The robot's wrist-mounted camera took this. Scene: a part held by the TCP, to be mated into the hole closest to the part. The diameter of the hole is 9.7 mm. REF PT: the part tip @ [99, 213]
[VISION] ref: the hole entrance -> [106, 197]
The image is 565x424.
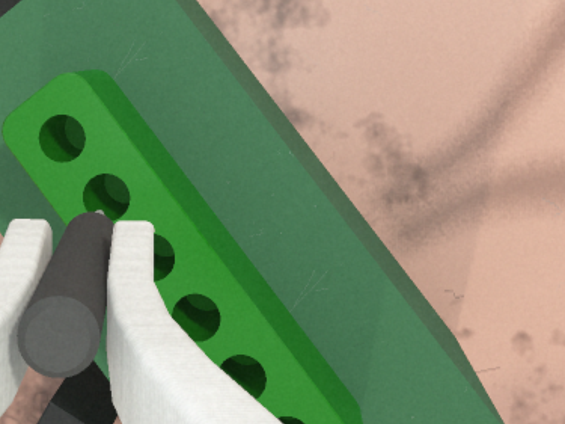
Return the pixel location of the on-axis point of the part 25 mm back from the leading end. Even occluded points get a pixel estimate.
[89, 243]
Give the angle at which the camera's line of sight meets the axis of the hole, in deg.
15
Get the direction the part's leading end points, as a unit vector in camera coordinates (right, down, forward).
[0.00, -0.04, 1.00]
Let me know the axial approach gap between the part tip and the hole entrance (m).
0.009
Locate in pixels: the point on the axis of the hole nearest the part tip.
[95, 206]
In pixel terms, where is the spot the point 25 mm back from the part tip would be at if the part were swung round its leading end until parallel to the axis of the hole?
[66, 243]
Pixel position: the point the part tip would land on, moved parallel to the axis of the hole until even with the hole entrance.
[109, 204]
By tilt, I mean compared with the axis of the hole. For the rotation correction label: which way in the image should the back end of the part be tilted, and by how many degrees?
Left, 9°
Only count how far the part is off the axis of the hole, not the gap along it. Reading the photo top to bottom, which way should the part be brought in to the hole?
Toward the top
